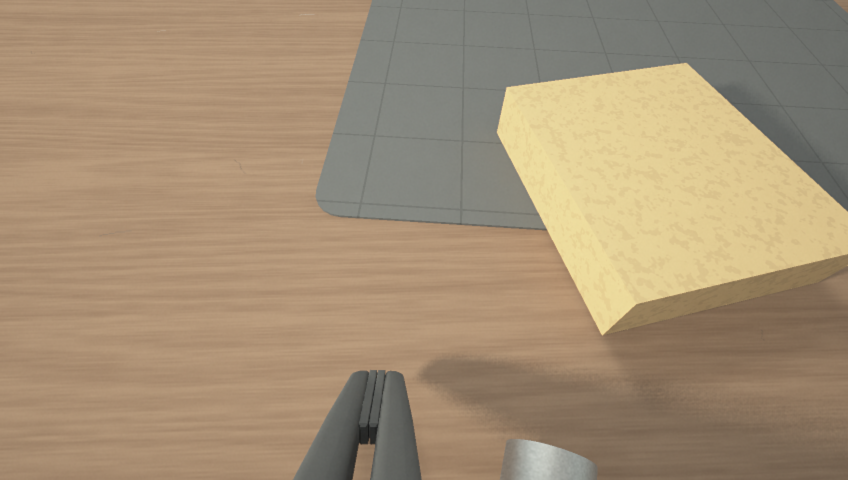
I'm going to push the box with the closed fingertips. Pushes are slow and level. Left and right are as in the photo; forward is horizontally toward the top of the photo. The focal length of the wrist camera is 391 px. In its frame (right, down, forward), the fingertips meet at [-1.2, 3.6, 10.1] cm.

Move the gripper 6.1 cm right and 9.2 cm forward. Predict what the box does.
It slides, and turns clockwise by about 20° (seen from above).
